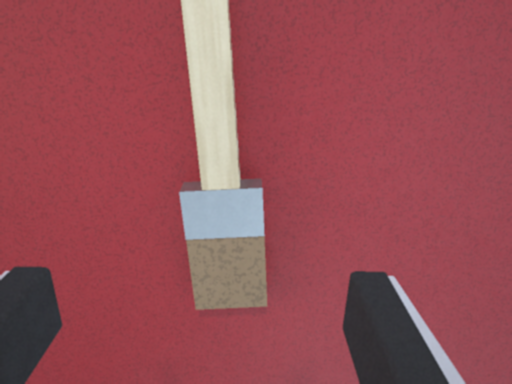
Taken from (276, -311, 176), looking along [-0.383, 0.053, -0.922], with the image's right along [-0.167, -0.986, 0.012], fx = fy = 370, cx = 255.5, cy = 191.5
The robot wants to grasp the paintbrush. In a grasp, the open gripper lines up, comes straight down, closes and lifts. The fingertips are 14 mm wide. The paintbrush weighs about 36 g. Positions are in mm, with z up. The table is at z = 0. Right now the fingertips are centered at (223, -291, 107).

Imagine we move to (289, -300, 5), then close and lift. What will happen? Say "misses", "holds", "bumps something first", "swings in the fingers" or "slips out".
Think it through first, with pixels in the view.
Open fingertips: (138, 5) and (297, 10)
Their height above the table: 5 mm
Way in: clear.
The fingers overlap it by 7 mm from their tips.
Width at the pads: 17 mm
Once gripped, the pads press on it head-on.
Weight: about 36 g
Center of mass: (222, 192), 82 mm horizontally from the middle of where it's gripped
The pads can hold that.
Answer: holds

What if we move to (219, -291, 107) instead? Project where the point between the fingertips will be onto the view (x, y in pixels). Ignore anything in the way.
(206, 313)

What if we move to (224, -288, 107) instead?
(190, 296)

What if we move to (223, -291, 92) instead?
(209, 262)
